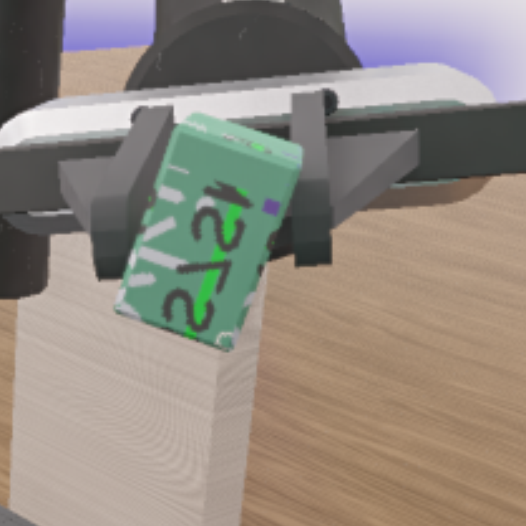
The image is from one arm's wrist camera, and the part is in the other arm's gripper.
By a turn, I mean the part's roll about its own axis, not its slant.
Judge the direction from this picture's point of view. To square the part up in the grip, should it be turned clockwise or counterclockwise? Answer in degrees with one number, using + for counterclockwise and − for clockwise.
23
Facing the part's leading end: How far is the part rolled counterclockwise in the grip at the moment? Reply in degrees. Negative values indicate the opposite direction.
-23
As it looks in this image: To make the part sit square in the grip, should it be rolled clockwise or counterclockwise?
Counterclockwise
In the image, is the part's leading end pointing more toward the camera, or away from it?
Toward
